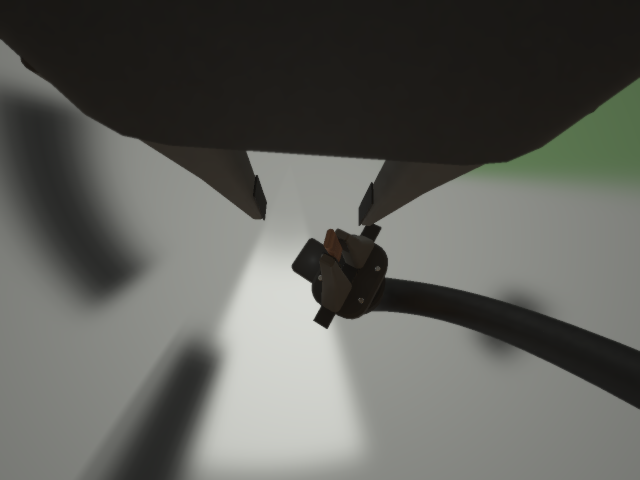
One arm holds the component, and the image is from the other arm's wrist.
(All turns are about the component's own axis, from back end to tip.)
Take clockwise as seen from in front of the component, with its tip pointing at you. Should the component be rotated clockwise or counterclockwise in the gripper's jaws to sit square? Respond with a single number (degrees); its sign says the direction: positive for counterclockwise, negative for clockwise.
-15
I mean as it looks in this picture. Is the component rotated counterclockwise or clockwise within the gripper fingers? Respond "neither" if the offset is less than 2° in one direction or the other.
counterclockwise
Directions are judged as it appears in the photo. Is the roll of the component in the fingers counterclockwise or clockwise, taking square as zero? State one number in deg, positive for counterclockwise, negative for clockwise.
15
